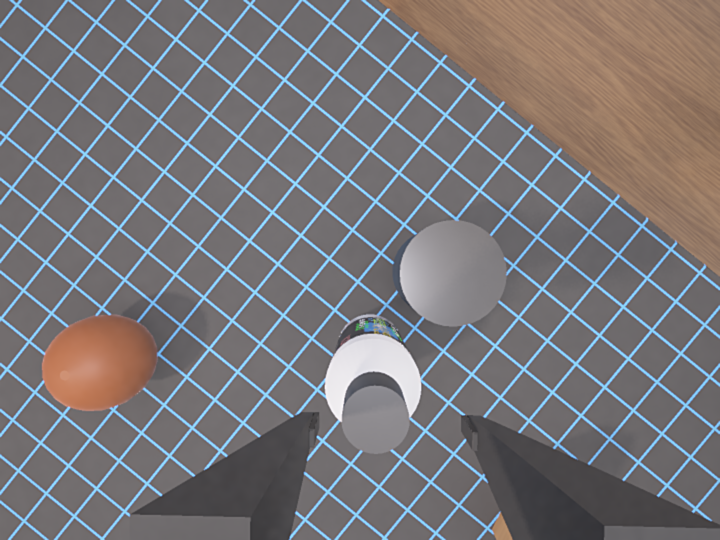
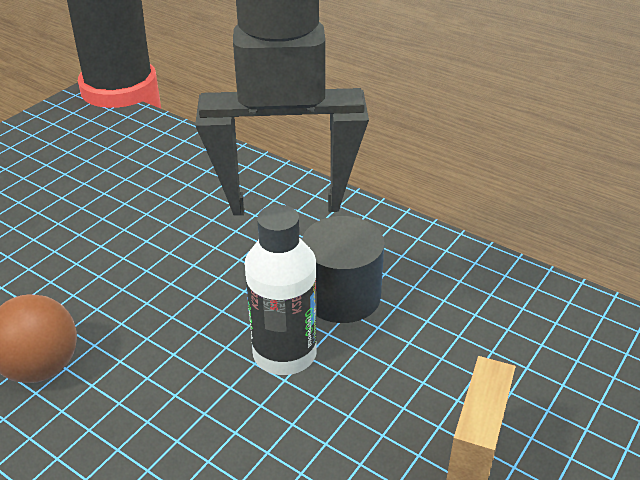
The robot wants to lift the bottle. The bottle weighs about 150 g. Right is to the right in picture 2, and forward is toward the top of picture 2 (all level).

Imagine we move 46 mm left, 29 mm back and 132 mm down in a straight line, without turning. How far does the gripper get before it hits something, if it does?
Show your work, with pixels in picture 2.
Path of the gripper's tip: [286, 211] to [228, 373]
Height above the table: 136 mm to 5 mm
After 40 mm, a finger hits the bottle at [309, 256].
Answer: About 40 mm
